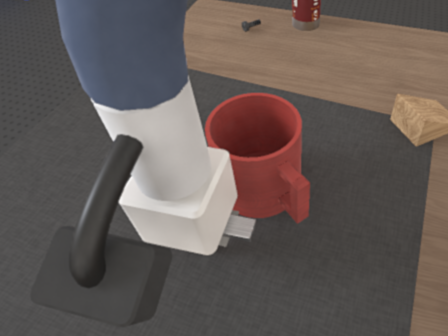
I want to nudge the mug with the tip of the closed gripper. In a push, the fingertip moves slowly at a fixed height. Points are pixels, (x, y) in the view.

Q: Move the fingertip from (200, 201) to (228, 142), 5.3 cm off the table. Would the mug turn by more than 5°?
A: Yes
